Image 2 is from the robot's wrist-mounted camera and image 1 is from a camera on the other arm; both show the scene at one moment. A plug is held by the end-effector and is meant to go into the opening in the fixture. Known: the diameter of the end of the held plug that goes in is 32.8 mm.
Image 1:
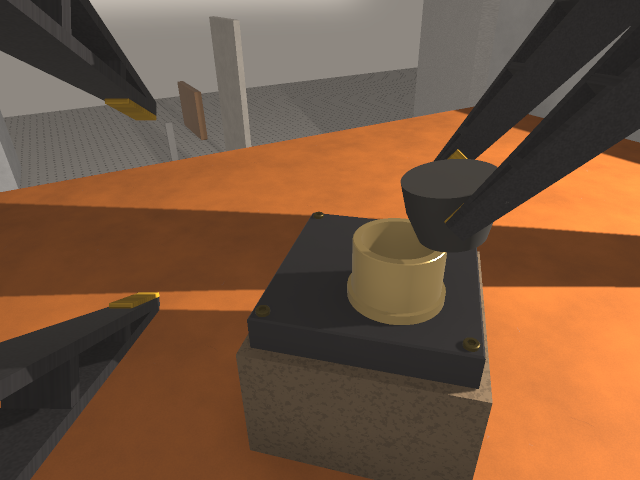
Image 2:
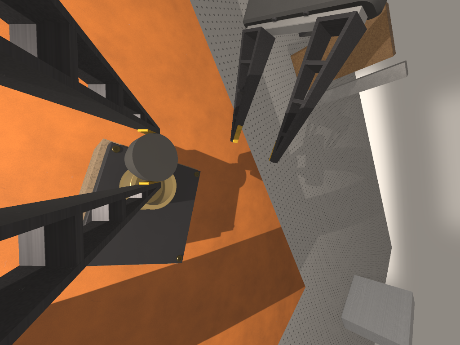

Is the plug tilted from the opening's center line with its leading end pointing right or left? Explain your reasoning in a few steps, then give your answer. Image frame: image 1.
Leading end at [451, 234]
20 mm back along its center line: [450, 186]
If it were straight, that would be at [459, 186]
The difference has a component of 8.9 px left
At about 2.89 px/mm, that's 8.9 / 2.89 = 3.1 mm
Its rear end leans asin(3.1 / 20) = 9° that way, so its leading end points right
So: right
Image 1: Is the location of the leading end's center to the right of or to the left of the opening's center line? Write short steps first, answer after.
Leading end at [451, 234], opening at [399, 239]
Gap along the axis ≈ 13.7 mm
Pushed straight in, it lands at [447, 264]
Its miss has a component of 50.1 px right
Scale that way ≈ 2.46 px/mm
Offset = 50.1 / 2.46 = 20.4 mm
So: right
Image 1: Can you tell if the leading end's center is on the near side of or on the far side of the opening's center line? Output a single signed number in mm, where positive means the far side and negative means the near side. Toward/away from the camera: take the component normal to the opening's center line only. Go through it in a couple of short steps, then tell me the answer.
Image 1: leading end at [451, 234], opening at [399, 239]
Image 2: leading end at [141, 160], opening at [155, 186]
Let g be the gap along the axis, d the offset away from image 1's camera, and s the offset to the right in image 1
s ≈ 20.4 mm
In image 1 it looks 3.3 mm out along the axis: 0.87 g + 0.49 d - 0.03 s = 3.3
In image 2 it looks -20.8 mm across the axis (down is positive): 0.97 d - 0.24 s = -20.8
Solving: g = 13.7 mm, d = -16.4 mm
So: -16.4
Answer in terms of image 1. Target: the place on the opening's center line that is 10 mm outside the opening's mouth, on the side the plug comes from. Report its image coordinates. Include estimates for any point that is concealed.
[401, 218]
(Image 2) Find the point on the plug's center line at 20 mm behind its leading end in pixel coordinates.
[154, 157]
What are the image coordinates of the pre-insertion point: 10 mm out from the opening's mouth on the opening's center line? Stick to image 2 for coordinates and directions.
[159, 186]
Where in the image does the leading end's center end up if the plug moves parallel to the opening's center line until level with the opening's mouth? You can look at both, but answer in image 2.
[136, 162]
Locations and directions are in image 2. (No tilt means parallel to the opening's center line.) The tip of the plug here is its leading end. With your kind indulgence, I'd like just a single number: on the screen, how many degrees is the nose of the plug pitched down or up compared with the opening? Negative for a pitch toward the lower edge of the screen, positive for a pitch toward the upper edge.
+2°
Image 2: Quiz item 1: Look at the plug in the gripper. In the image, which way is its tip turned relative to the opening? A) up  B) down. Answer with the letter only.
A
